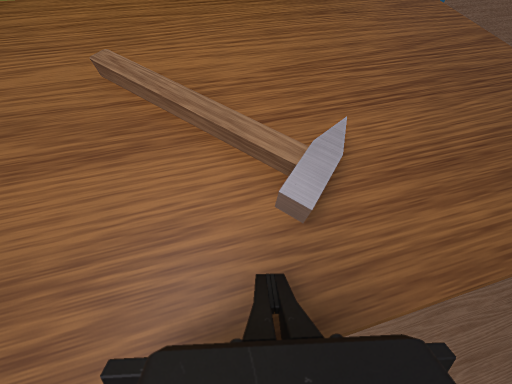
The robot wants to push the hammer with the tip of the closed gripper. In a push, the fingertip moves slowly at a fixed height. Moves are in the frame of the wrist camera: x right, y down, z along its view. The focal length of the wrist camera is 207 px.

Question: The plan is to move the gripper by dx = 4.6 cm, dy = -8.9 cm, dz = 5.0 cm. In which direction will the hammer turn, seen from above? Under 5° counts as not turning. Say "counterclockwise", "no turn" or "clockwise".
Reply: counterclockwise

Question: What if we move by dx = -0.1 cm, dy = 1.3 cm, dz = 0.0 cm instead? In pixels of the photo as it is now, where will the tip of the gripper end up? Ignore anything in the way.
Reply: (268, 299)

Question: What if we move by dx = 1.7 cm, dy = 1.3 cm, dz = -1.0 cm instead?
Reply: (302, 308)
